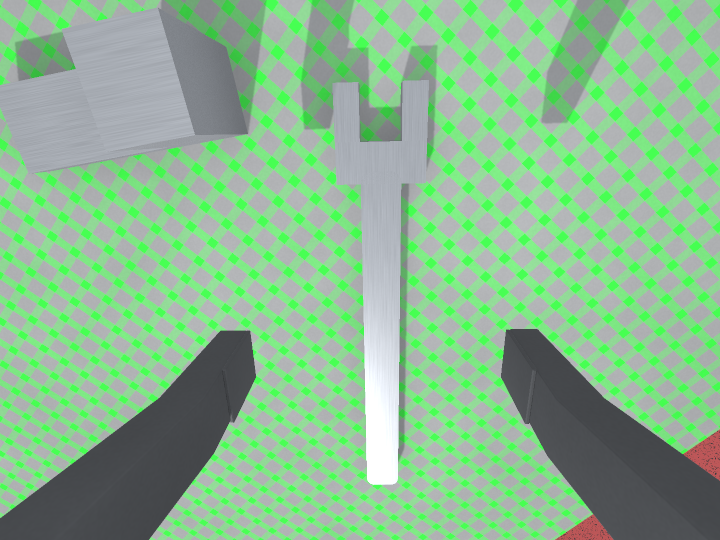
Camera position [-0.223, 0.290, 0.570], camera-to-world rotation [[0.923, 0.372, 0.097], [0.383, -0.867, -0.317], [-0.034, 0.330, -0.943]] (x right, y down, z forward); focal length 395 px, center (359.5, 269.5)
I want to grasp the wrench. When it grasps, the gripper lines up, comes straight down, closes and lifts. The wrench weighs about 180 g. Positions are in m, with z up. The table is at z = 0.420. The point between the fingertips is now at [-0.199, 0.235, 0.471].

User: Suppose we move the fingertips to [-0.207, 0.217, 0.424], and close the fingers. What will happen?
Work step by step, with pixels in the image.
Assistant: Open fingertips: [256, 322] and [429, 321]
Their height above the table: 0.004 m
Way in: clear.
The fingers overlap it by 0.004 m from their tips.
Width at the pads: 0.014 m
Once gripped, the pads press on it head-on.
Weight: about 180 g
Center of mass: [381, 296], 0.011 m horizontally from the middle of where it's gripped
The pads can hold that.
Answer: It's held firmly, and lifts cleanly.

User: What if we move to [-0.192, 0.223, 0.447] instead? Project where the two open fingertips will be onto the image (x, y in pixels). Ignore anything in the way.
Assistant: [281, 350] and [482, 350]

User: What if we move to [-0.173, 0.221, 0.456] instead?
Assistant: [325, 391] and [536, 391]
